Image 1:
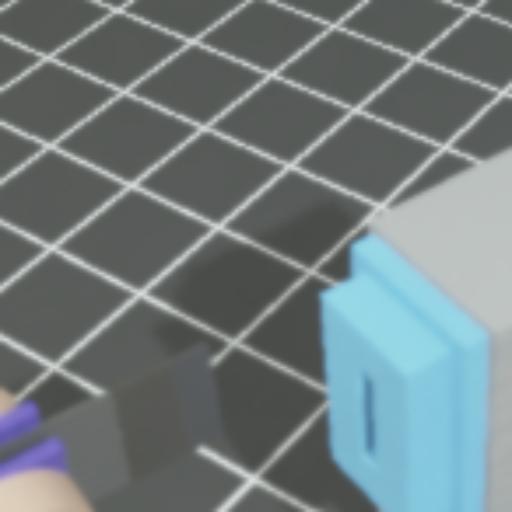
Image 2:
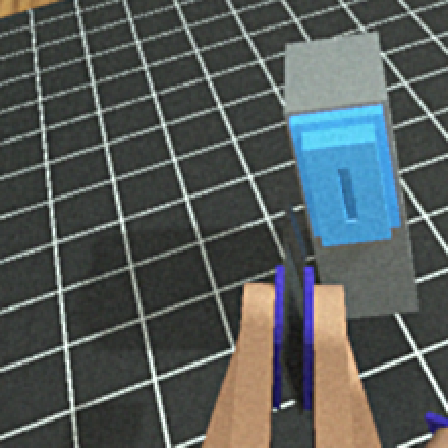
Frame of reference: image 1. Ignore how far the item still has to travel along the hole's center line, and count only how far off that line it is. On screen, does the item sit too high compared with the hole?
Yes
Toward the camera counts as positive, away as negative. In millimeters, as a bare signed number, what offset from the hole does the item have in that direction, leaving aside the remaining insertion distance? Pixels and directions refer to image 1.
-2.3
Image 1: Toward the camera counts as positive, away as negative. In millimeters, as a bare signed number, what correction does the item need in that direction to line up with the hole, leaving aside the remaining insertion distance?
2.3
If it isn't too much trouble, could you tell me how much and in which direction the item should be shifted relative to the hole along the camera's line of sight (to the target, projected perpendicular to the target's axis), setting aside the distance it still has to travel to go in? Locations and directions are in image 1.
2.3 mm toward the camera
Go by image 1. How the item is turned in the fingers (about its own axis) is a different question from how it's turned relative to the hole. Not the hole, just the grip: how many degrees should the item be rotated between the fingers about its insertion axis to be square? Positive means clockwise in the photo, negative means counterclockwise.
15°
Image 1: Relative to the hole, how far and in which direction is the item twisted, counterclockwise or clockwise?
It's twisted 4° counterclockwise.
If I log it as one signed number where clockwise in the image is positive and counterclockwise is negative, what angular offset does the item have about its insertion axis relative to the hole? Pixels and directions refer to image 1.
-4°
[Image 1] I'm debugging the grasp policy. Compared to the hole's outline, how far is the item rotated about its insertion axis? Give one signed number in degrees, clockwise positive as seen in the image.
-4°
